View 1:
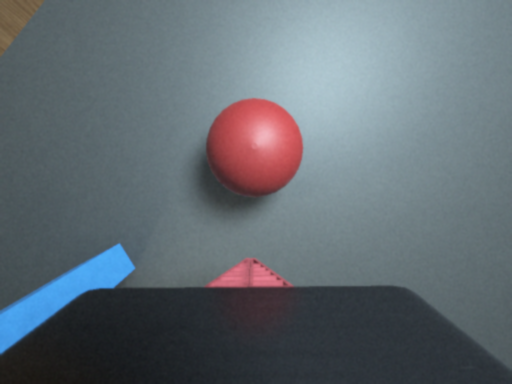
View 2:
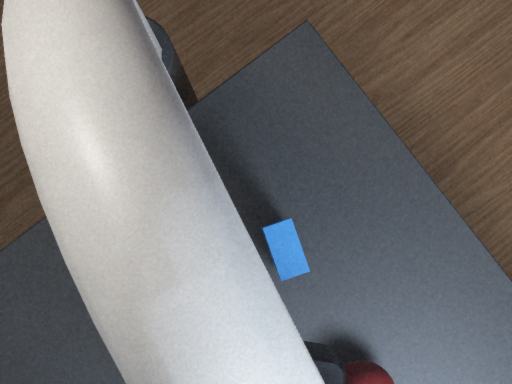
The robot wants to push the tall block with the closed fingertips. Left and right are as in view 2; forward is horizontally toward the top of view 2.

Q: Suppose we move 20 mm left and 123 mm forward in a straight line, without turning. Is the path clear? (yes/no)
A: no
